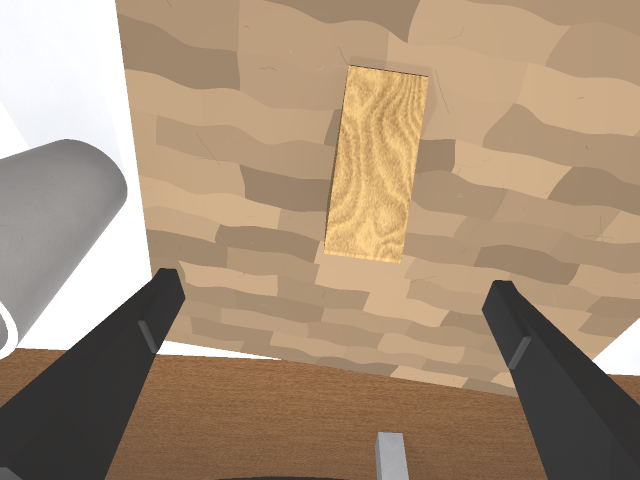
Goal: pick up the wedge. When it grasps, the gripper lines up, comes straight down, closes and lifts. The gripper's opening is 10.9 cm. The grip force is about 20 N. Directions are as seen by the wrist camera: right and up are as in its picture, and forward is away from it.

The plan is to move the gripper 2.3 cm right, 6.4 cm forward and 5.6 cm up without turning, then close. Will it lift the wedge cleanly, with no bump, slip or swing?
Yes.

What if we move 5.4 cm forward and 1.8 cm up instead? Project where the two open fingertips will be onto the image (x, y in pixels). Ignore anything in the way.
(224, 236) and (434, 243)

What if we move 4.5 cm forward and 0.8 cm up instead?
(218, 255) and (441, 263)

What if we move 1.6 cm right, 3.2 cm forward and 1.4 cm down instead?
(245, 305) and (486, 315)

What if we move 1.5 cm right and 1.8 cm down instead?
(222, 333) and (528, 346)
